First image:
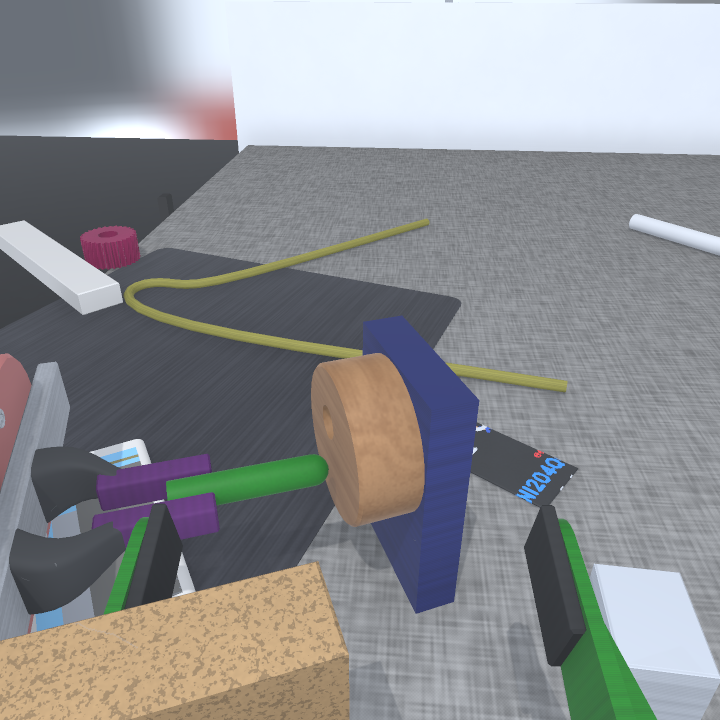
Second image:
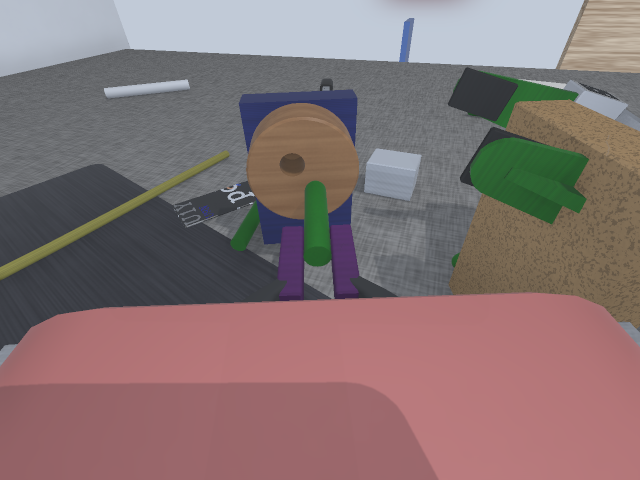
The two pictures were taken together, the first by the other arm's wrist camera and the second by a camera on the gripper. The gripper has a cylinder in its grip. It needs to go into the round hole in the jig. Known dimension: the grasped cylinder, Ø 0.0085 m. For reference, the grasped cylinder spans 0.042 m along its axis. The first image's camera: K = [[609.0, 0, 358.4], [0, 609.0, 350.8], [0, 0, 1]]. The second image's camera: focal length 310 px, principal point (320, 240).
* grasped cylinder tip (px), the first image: (328, 467)
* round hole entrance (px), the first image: (327, 422)
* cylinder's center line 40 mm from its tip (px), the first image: (175, 496)
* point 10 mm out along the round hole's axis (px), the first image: (292, 429)
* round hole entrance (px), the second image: (292, 165)
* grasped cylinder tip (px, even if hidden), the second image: (315, 186)
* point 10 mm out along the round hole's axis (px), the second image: (292, 177)
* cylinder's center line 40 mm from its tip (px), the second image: (317, 253)
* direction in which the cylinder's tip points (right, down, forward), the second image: [-0.03, -0.64, 0.76]
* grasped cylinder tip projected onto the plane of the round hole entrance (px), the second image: (314, 182)
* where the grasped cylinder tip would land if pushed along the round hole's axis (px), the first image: (337, 464)
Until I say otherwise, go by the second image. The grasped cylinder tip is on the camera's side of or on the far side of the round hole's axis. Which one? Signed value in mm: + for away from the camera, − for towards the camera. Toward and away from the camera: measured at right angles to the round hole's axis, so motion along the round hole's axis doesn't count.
8.5
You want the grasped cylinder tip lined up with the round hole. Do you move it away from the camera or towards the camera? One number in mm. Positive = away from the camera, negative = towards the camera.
-8.5
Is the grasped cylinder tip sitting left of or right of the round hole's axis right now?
right
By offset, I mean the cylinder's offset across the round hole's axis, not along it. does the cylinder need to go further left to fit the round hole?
yes
